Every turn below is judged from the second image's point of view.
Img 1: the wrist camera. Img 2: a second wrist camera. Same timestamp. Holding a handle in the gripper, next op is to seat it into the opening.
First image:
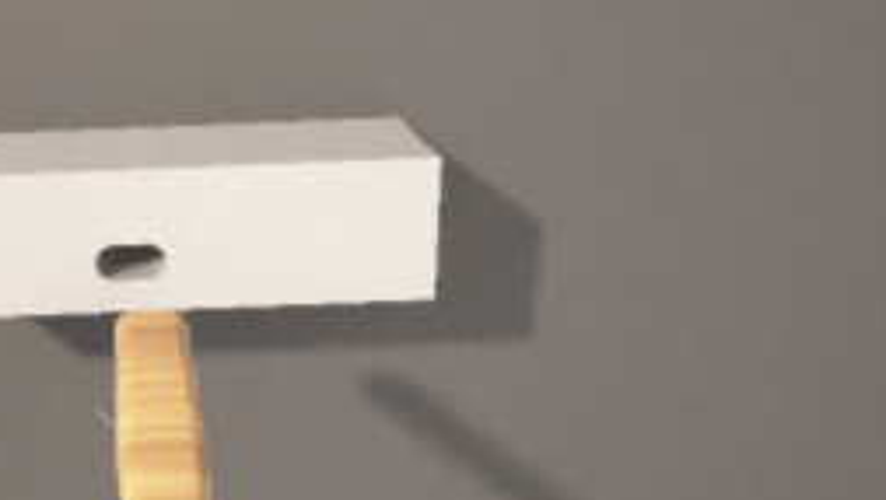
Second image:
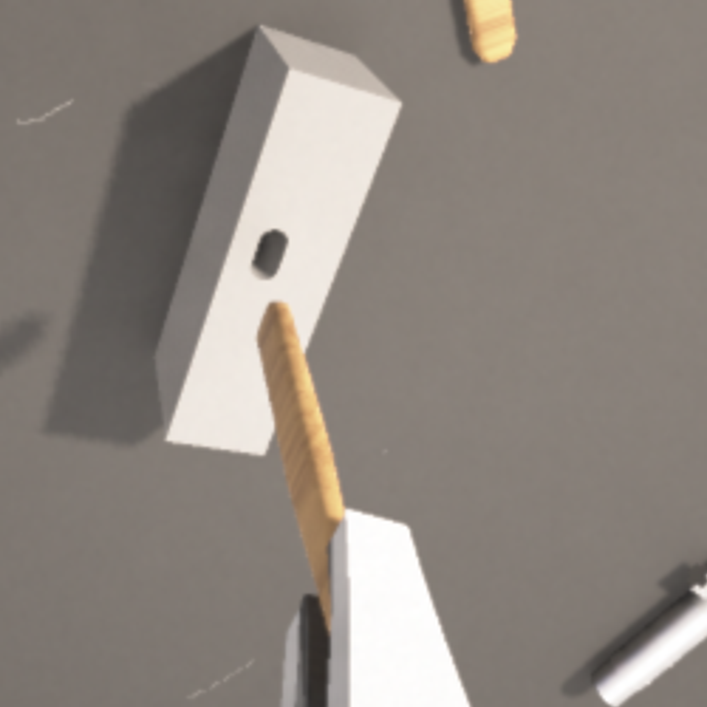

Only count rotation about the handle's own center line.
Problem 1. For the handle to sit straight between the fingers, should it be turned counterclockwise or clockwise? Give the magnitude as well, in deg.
0°

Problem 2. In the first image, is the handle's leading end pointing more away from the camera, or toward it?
Away
